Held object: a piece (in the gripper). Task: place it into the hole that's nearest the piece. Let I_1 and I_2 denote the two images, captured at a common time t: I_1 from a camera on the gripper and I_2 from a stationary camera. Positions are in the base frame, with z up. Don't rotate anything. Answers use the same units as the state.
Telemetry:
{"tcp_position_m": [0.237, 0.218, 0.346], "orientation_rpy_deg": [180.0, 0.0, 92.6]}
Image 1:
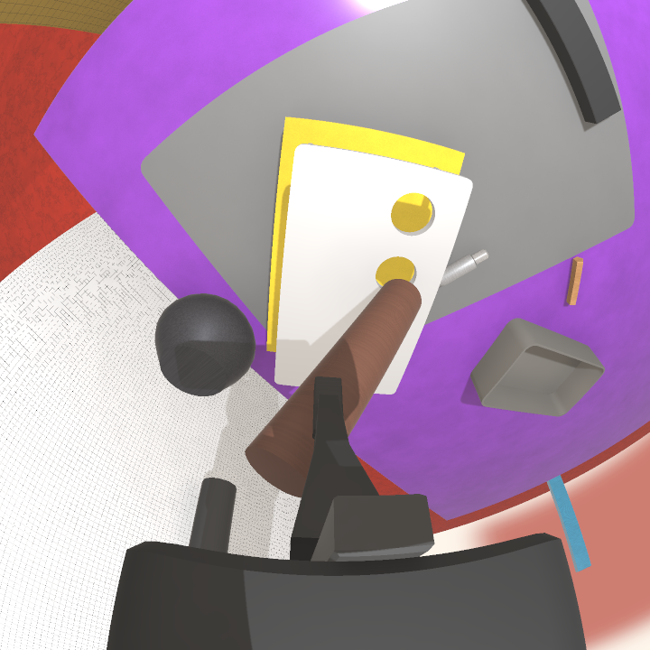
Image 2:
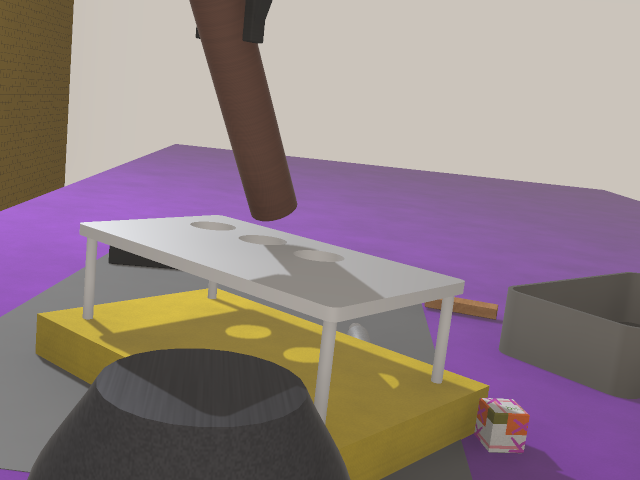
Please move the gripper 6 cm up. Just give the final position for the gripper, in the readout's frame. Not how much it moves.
[0.237, 0.218, 0.406]
